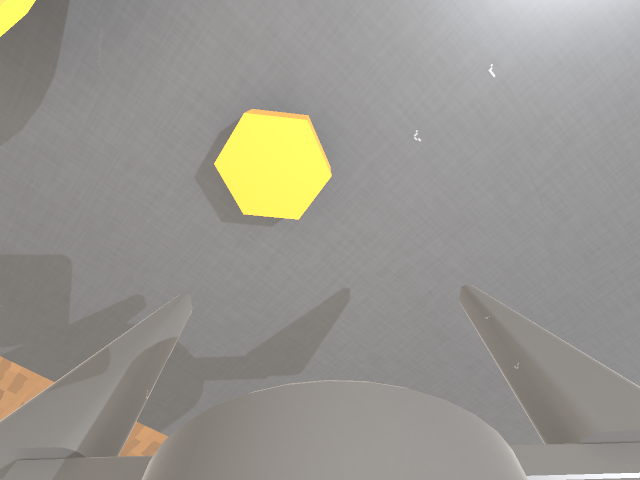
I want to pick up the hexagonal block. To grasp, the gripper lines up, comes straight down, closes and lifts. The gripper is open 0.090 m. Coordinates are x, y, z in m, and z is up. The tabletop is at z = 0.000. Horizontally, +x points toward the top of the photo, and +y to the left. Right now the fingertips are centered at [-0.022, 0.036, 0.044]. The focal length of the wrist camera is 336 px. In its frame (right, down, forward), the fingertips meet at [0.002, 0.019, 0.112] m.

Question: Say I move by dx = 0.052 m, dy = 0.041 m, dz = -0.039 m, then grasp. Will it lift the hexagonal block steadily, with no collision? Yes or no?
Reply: No
